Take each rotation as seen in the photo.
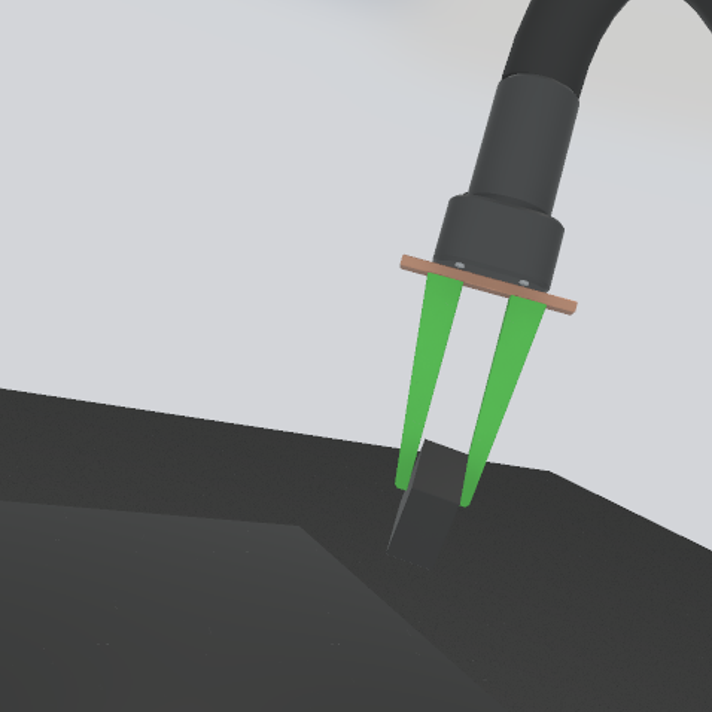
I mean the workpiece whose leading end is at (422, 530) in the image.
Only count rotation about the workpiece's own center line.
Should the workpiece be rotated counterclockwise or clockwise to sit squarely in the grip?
counterclockwise
